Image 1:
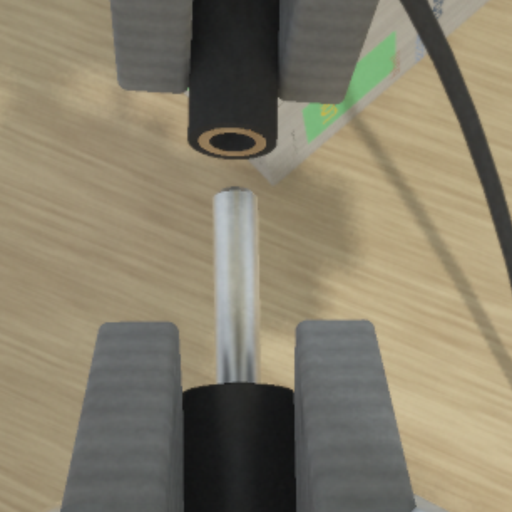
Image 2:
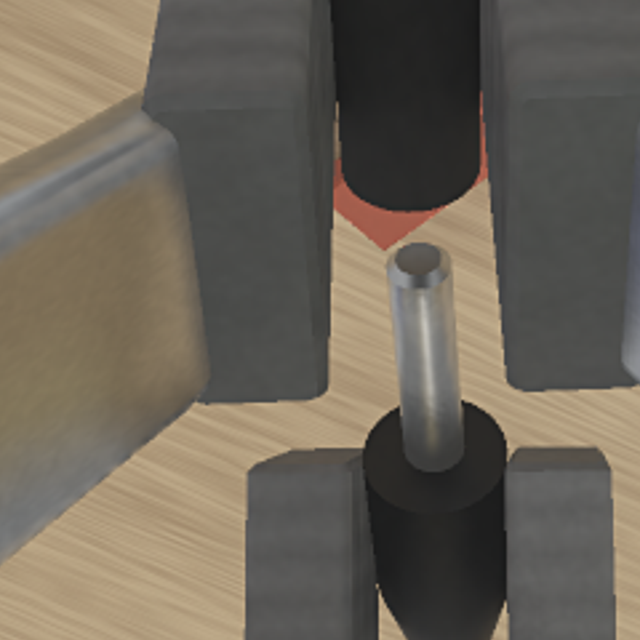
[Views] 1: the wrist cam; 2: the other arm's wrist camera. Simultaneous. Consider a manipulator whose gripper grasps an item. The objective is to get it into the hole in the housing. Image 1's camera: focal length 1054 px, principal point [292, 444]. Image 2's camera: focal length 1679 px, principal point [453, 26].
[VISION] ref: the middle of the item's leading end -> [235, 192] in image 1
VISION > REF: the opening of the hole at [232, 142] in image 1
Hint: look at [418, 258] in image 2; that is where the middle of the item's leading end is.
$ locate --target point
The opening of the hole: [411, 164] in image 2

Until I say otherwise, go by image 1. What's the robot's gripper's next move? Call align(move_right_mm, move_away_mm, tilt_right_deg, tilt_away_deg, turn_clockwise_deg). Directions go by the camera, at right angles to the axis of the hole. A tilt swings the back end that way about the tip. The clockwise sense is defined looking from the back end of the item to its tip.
align(-0.3, 2.1, -2, 0, 0)
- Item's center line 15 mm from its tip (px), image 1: [237, 359]
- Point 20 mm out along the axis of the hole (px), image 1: [227, 357]
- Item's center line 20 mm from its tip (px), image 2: [436, 472]
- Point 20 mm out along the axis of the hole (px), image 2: [419, 392]
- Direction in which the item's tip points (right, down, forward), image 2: [-0.05, -0.80, -0.60]
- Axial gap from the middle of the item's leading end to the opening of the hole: 5.6 mm
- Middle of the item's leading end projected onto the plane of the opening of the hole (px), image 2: [415, 189]
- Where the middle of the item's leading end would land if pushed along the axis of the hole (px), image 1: [236, 132]

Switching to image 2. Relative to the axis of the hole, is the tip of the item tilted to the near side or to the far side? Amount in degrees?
0.0°
